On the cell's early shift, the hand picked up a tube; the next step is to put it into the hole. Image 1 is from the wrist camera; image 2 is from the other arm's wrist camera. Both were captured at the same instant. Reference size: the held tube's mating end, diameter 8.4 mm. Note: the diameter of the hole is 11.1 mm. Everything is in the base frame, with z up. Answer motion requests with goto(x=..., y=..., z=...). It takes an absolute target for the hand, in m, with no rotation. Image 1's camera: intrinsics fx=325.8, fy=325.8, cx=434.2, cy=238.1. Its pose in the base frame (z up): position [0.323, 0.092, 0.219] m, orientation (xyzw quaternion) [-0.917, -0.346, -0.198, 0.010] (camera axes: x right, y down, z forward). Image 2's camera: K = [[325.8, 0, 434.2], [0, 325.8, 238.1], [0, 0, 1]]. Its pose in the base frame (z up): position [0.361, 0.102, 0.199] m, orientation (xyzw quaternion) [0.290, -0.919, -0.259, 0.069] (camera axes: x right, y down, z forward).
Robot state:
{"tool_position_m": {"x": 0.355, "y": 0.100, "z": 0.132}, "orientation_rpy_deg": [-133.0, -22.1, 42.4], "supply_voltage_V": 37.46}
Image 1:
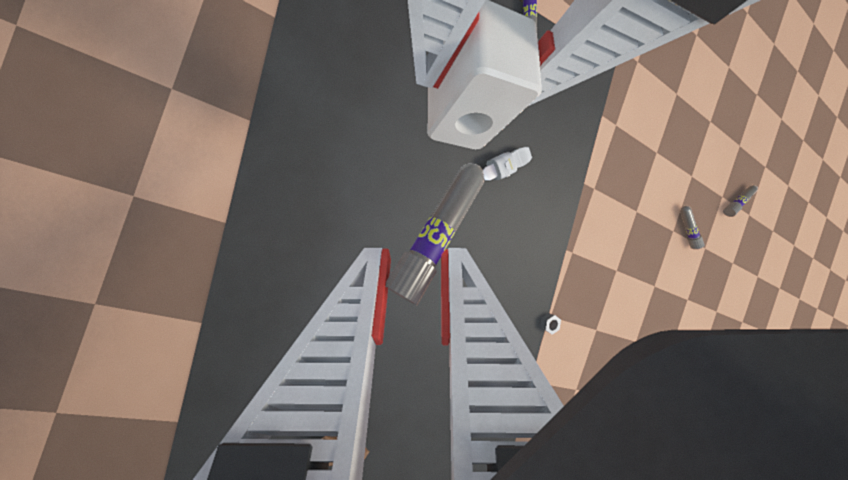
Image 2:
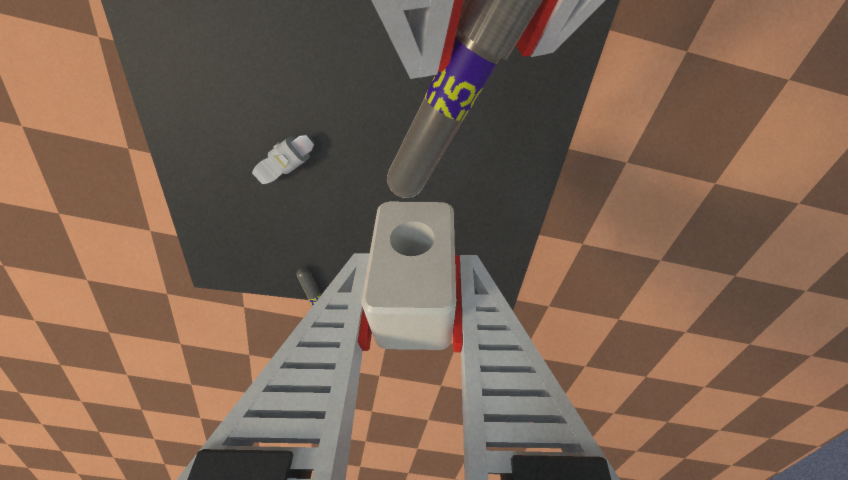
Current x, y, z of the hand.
{"x": 0.355, "y": 0.100, "z": 0.132}
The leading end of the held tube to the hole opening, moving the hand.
goto(x=0.346, y=0.109, z=0.131)
